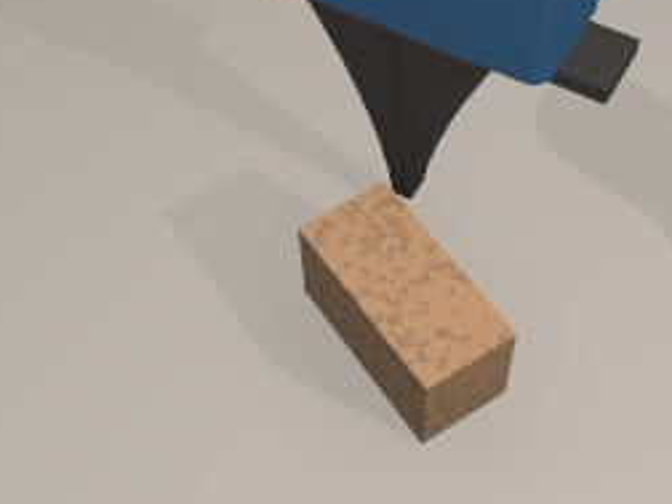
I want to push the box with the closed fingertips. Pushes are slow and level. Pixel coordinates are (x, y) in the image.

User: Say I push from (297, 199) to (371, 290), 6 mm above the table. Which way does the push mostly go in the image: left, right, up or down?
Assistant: down

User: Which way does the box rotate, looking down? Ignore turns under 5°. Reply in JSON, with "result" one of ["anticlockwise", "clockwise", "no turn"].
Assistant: {"result": "no turn"}
